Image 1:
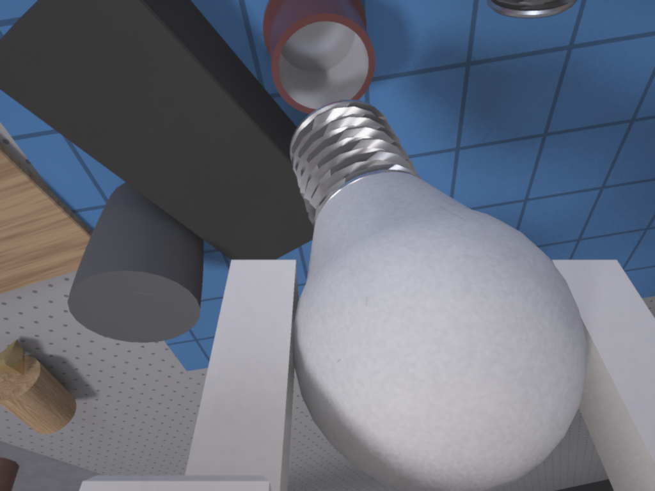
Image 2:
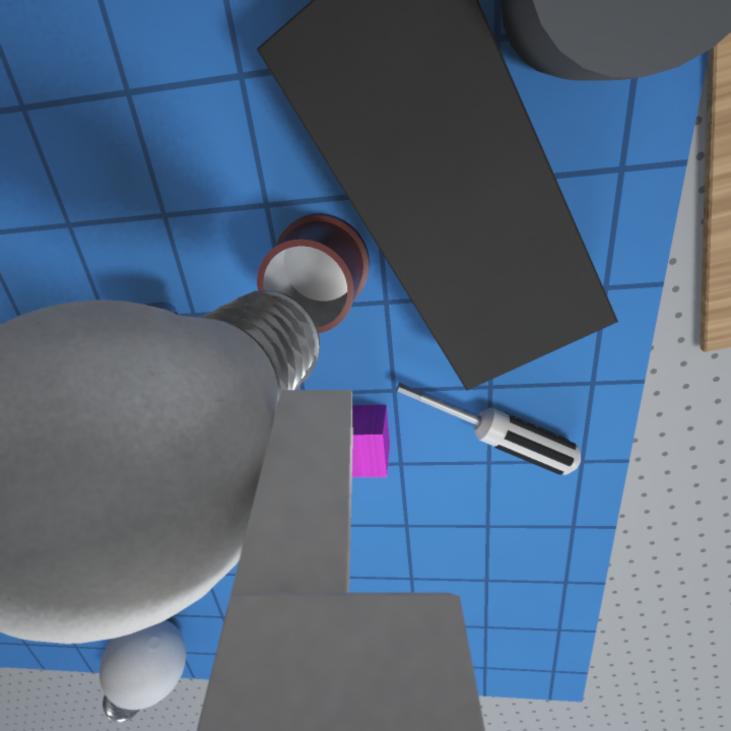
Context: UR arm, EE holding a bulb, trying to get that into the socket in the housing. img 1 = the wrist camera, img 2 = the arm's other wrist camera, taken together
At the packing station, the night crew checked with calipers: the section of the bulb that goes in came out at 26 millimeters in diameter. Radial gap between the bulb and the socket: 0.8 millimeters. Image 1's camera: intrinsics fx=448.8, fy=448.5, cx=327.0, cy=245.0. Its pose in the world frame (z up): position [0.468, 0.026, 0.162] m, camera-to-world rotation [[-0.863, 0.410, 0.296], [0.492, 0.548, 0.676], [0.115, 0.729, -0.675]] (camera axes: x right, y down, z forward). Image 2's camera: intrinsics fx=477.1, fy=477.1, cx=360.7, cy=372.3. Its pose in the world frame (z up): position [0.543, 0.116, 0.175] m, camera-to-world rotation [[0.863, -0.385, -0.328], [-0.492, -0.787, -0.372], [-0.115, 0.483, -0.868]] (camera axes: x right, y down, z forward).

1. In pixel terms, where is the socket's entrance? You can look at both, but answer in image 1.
[323, 68]

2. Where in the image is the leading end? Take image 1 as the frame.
[338, 142]

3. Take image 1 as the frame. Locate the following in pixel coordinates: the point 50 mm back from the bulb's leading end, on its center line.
[417, 314]

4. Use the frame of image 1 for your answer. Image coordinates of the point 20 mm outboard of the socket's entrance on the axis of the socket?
[331, 102]

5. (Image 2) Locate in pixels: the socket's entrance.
[305, 289]

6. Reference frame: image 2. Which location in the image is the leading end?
[274, 338]

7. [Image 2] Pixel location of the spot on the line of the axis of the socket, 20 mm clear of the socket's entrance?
[290, 312]

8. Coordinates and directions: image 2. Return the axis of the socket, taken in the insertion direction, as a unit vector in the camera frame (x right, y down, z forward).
[0.11, -0.48, 0.87]

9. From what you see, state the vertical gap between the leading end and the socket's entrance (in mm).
39 mm

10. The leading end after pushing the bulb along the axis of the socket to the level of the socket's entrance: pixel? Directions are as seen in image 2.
[307, 287]

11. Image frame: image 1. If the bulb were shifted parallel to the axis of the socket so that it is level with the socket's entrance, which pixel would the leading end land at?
[321, 70]

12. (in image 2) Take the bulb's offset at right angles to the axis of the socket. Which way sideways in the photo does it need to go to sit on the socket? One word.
left

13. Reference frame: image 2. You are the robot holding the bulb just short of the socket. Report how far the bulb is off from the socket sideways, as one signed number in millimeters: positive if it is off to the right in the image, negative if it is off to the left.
+1 mm

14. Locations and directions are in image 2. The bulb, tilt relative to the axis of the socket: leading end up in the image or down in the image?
down

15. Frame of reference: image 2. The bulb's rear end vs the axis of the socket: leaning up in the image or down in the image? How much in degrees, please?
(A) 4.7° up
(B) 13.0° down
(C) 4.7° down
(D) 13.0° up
A

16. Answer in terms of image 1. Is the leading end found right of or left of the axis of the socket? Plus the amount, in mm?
left, 1 mm

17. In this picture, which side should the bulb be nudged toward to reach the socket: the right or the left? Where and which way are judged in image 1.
It should be nudged toward the right.

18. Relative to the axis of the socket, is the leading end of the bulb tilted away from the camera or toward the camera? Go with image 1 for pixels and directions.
toward
